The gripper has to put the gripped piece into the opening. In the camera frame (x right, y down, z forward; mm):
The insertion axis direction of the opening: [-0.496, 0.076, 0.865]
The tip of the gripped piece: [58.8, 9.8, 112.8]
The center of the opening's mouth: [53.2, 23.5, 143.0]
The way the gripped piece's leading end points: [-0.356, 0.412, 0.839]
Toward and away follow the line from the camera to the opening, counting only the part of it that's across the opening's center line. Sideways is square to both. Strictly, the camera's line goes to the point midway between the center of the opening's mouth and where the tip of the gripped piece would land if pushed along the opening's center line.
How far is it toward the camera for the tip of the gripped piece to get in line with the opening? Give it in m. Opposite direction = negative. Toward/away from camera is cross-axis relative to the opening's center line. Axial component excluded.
-0.0112
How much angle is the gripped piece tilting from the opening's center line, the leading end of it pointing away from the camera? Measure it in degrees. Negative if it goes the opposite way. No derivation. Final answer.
8
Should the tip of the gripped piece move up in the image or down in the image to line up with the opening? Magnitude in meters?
down, 0.0105 m
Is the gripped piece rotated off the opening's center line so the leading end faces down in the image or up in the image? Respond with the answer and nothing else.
down
